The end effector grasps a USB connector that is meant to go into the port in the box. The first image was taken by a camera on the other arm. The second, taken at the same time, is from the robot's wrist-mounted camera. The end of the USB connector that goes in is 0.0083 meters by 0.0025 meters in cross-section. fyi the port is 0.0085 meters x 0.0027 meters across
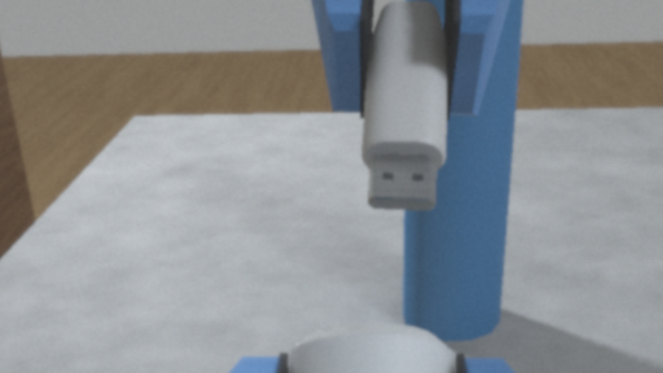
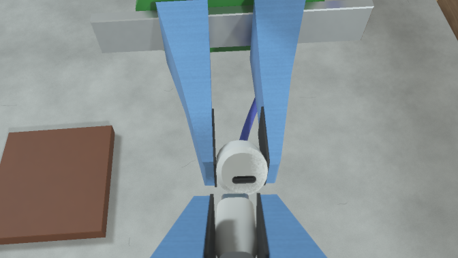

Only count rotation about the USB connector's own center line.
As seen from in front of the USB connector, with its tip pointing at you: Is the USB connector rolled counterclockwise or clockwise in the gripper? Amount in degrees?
0°
